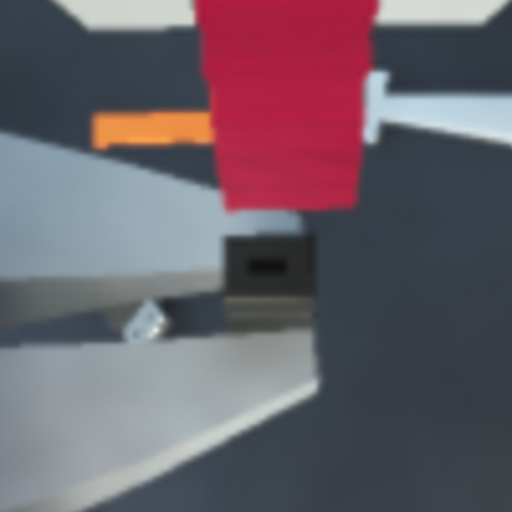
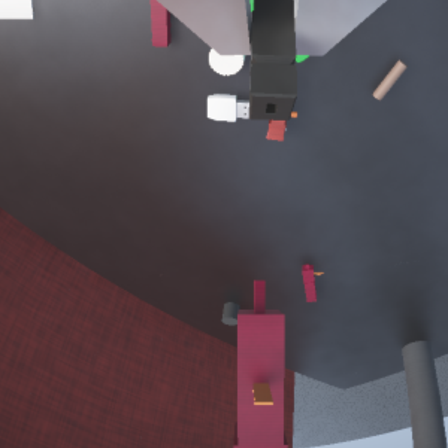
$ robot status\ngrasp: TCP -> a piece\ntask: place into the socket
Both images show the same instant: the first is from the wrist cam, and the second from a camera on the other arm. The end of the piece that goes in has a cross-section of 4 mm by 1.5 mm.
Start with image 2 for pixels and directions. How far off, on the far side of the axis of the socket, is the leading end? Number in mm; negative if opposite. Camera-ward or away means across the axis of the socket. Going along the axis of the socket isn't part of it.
+2.2
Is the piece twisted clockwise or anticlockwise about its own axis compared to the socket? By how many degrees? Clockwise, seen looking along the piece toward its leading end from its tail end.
Can't tell exactly from this view: probably between 22° clockwise and 6° anticlockwise. I'd look again from closer, or from another side.
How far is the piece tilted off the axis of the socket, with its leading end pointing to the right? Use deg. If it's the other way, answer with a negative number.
0
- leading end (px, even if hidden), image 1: (288, 191)
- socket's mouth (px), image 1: (268, 266)
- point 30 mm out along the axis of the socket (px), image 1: (261, 171)
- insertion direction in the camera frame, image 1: [-0.01, 0.21, 0.98]
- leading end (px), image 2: (259, 280)
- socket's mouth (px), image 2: (271, 109)
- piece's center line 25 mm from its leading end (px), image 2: (259, 426)
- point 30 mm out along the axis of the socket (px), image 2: (271, 286)
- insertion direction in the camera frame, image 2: [0.00, -0.94, 0.33]
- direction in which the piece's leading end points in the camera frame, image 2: [0.00, -0.94, 0.33]
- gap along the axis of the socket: 29.0 mm
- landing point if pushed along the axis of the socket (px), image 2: (261, 114)
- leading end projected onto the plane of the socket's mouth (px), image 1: (289, 280)
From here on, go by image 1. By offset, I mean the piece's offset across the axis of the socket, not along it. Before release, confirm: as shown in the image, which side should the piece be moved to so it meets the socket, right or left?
Left
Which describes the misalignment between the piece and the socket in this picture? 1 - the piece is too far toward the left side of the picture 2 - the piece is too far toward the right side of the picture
2
